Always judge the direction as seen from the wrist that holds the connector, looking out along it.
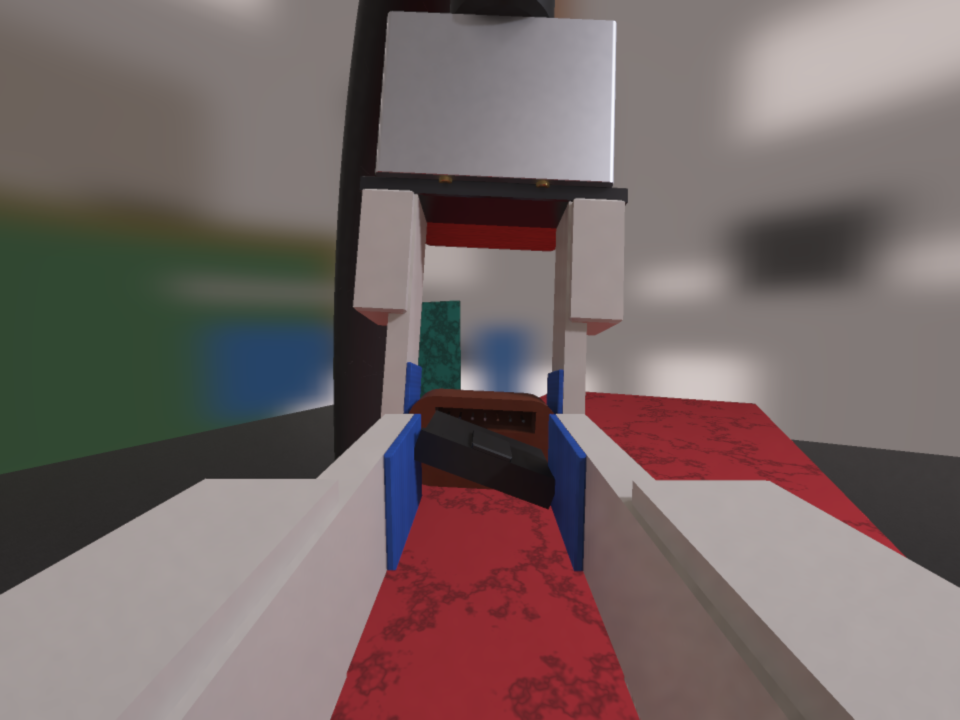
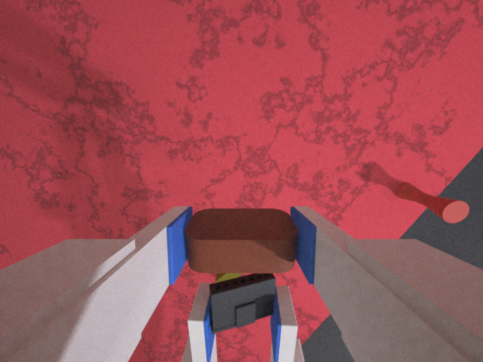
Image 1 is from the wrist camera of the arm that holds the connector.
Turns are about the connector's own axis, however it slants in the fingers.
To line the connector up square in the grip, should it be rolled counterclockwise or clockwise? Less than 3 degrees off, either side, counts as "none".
counterclockwise
